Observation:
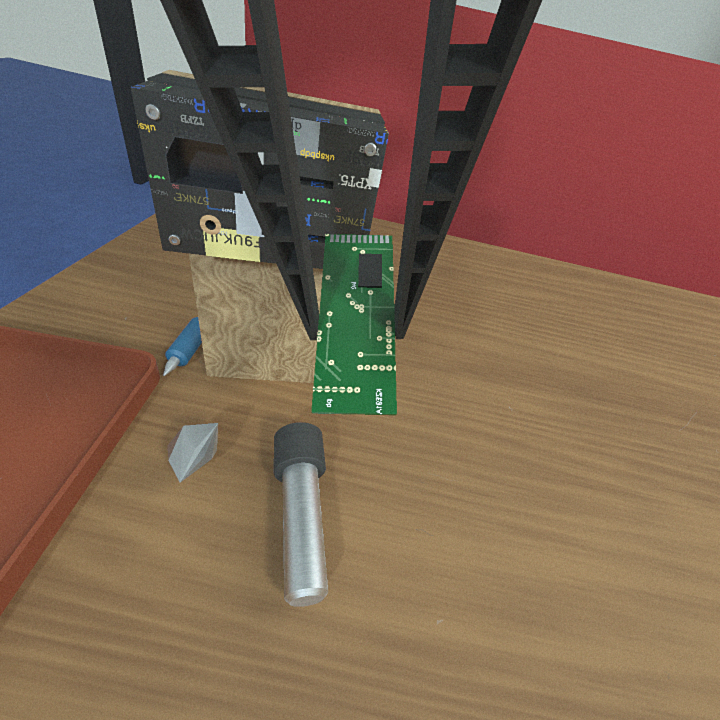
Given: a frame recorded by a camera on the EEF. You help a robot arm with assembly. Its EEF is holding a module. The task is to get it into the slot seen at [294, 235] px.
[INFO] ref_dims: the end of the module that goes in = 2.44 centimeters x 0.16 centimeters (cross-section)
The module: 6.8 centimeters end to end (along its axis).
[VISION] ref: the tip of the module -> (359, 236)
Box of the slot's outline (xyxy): [261, 228, 327, 243]
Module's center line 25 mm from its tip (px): (357, 291)
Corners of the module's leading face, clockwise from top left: (325, 233), (392, 235), (392, 238), (326, 236)
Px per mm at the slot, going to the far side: 2.4
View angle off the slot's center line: 24.8 degrees
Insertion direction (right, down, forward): [-0.07, -0.68, 0.73]
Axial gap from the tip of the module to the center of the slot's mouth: 11.9 mm
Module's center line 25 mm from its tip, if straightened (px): (364, 270)
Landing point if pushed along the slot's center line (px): (357, 222)
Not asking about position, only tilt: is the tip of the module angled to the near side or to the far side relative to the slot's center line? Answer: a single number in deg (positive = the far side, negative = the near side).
-21.0
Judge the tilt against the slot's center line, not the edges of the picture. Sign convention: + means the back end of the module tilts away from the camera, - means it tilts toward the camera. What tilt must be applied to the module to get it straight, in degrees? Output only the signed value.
-21.0
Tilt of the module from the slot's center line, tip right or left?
Right
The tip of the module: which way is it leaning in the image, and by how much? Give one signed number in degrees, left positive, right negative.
-3.6°
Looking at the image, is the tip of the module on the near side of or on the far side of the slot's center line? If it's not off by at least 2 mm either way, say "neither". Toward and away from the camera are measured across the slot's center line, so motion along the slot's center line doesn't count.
Near side
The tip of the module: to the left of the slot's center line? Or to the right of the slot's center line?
Right
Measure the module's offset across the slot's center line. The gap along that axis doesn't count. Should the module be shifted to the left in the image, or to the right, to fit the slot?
It should be shifted to the left.
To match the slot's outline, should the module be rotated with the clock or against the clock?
with
